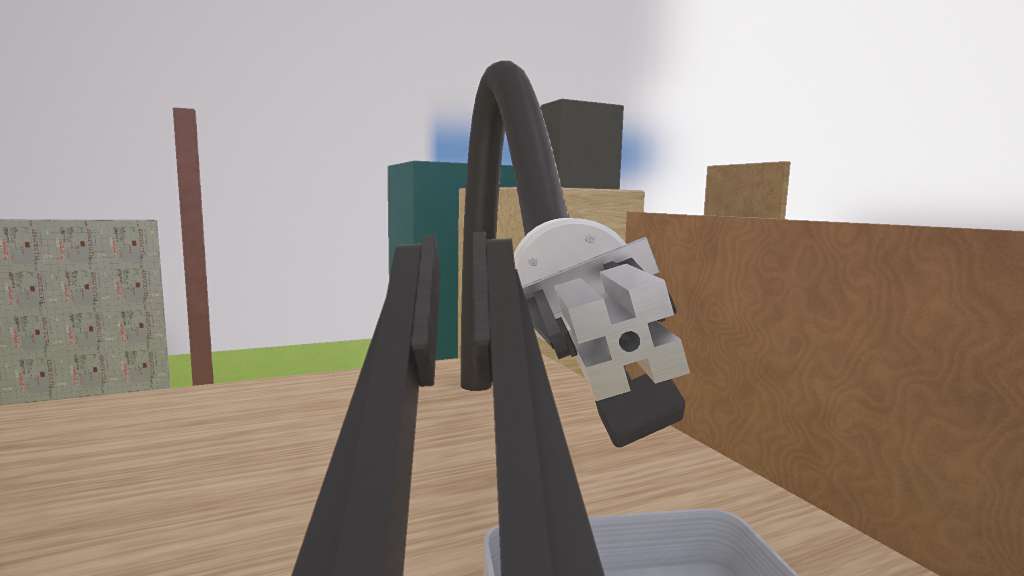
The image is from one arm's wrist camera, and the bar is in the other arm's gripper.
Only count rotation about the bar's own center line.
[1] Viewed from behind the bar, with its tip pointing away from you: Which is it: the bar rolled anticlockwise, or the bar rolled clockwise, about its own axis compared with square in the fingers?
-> anticlockwise
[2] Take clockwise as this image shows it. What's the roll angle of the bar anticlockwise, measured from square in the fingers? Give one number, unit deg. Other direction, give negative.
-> -5
